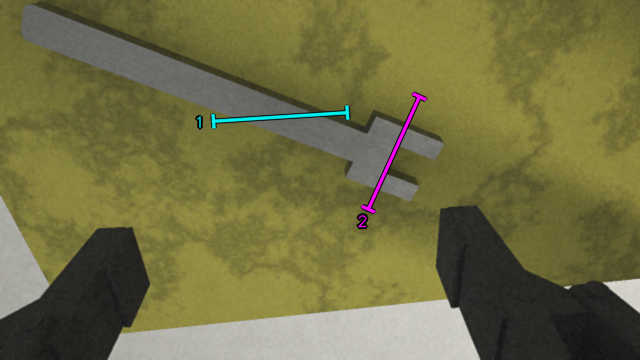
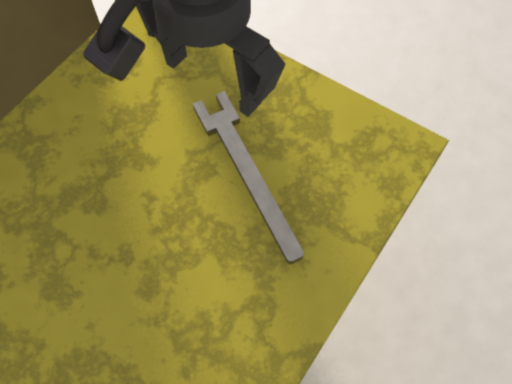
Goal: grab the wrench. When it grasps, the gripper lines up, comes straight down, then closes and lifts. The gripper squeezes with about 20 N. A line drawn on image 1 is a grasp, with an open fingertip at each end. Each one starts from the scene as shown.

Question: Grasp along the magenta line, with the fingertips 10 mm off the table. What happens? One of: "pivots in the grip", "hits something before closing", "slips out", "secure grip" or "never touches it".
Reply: pivots in the grip

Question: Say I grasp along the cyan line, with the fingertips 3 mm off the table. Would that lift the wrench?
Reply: No

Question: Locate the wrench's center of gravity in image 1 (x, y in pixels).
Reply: [262, 107]
